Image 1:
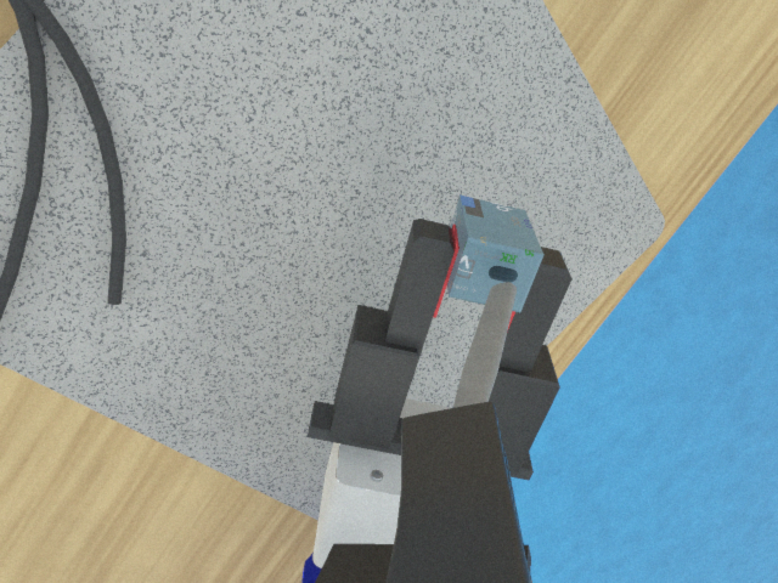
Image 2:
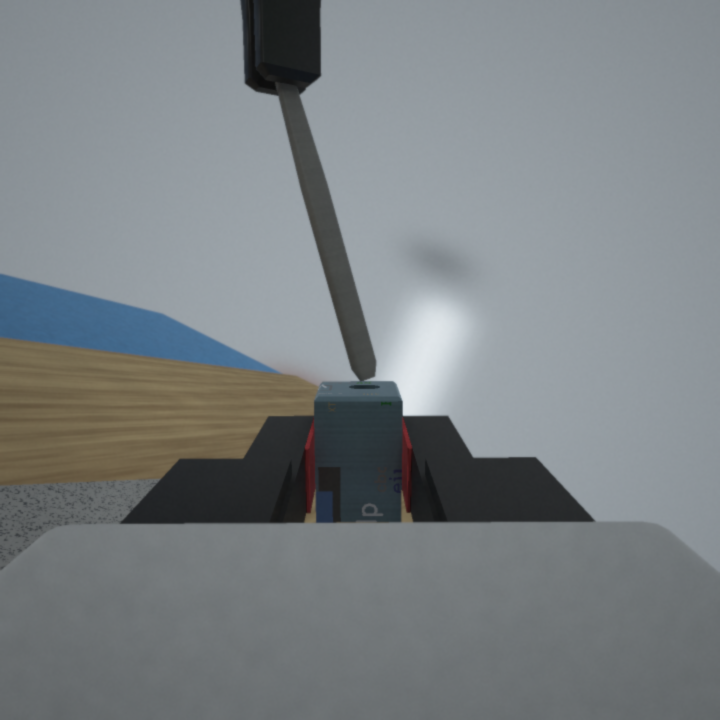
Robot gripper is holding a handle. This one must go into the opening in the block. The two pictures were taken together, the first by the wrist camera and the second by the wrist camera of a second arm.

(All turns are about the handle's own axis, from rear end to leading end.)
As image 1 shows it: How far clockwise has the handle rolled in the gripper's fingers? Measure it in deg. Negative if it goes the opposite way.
-1

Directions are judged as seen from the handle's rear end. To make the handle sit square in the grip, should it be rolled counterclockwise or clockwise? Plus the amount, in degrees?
Clockwise, 1°

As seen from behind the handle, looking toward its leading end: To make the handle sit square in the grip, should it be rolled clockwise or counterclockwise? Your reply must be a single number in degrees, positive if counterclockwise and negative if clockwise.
-1

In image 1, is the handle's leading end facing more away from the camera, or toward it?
Away
